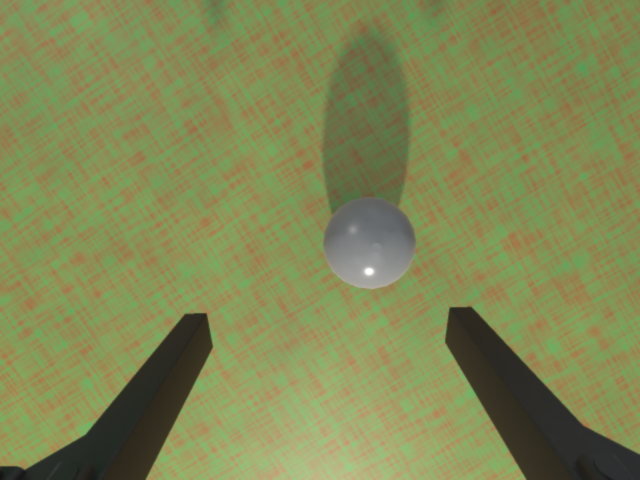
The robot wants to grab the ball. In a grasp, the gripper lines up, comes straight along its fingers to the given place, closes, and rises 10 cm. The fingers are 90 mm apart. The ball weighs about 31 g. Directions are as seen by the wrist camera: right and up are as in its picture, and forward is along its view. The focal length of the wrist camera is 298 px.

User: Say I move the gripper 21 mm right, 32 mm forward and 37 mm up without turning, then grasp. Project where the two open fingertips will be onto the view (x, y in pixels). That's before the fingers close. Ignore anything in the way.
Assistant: (278, 235) and (463, 230)

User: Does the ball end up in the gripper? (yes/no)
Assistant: yes

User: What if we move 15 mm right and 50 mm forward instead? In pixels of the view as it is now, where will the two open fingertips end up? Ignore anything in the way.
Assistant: (271, 303) and (436, 299)

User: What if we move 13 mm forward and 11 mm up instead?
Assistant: (221, 295) and (434, 290)
